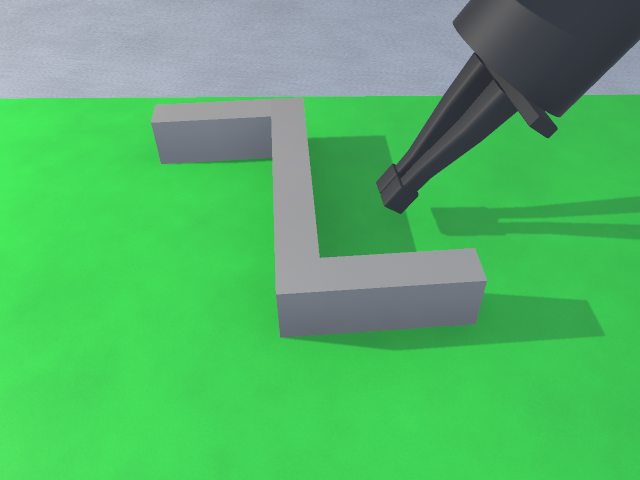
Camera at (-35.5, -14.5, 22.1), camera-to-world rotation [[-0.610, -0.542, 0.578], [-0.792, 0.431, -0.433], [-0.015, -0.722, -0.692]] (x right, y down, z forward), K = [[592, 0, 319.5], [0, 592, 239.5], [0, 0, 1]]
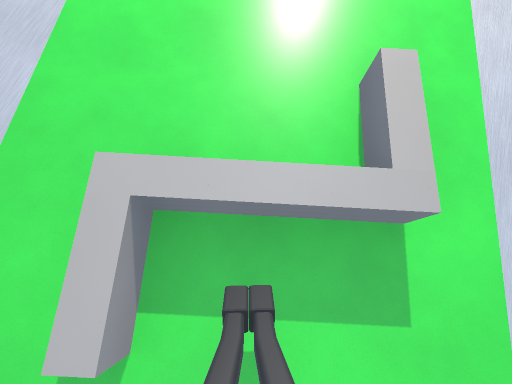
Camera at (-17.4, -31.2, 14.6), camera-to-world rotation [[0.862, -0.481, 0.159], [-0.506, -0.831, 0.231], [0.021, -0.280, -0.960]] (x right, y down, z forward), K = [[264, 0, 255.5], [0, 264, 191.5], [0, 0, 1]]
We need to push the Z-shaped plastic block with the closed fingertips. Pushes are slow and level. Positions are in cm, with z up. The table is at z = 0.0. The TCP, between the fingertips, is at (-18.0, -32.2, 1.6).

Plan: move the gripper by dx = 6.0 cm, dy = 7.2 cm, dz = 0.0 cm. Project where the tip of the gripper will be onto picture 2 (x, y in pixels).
(276, 118)

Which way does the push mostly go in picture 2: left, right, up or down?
up

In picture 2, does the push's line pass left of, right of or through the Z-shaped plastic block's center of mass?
Through it

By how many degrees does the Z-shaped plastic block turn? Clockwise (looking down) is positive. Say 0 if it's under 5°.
0

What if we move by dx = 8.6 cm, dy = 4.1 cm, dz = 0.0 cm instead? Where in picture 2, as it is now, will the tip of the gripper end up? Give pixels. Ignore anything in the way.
(348, 141)
